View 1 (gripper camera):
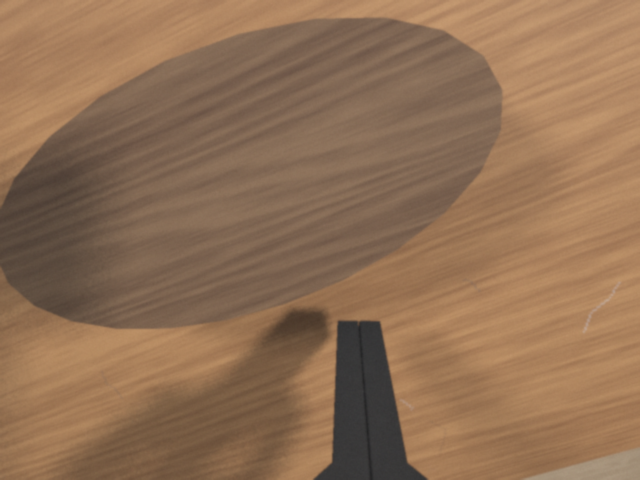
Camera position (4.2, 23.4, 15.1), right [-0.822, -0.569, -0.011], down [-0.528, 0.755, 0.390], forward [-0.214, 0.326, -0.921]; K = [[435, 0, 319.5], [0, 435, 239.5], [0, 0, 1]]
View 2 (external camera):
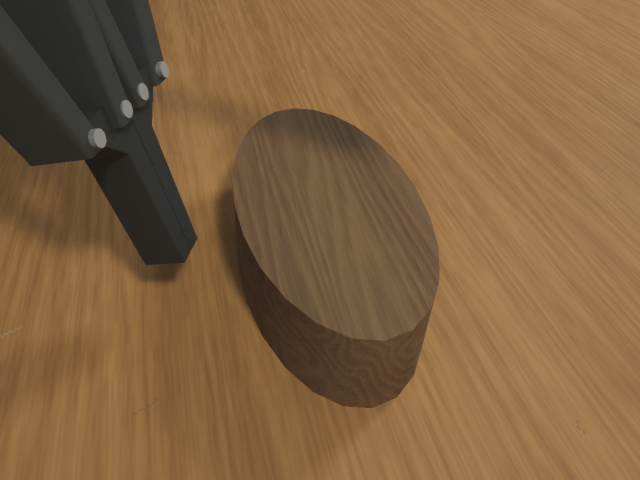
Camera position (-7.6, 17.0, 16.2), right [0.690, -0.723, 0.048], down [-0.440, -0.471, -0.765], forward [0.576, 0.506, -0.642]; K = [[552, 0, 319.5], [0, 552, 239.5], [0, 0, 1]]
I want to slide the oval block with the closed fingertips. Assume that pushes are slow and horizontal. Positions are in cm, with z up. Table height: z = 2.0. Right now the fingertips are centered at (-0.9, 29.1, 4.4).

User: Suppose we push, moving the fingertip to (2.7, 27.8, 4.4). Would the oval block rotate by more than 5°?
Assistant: No.
